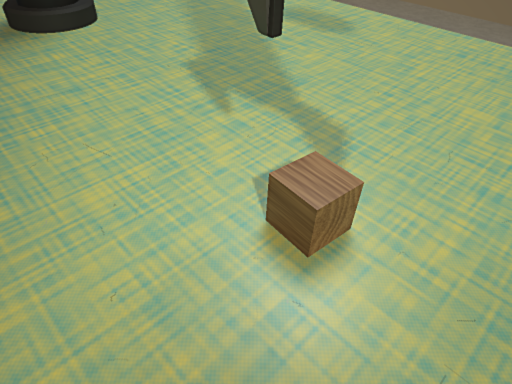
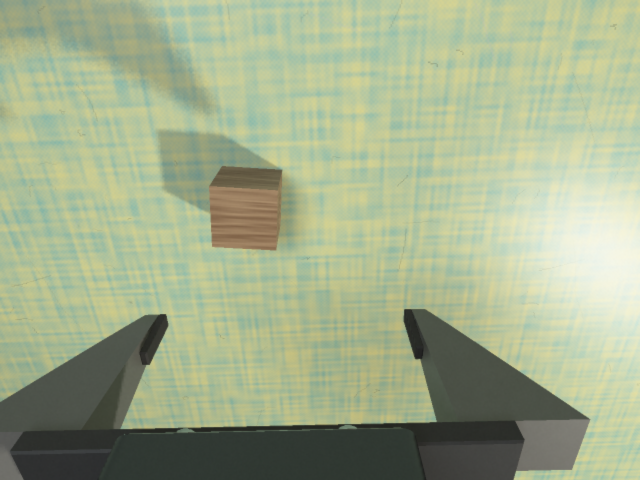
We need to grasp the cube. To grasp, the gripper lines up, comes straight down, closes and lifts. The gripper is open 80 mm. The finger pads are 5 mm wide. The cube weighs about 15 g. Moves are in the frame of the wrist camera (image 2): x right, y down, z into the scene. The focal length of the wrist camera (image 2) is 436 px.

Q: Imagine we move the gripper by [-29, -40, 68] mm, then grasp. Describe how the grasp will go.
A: It's held firmly, and lifts cleanly.

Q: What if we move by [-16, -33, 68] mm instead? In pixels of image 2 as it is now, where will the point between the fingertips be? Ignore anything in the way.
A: [264, 225]

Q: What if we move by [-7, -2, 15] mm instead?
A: [270, 304]

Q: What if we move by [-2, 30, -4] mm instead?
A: [277, 408]

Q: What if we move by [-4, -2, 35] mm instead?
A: [282, 297]

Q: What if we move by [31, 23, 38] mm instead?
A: [364, 354]

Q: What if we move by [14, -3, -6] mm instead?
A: [327, 311]
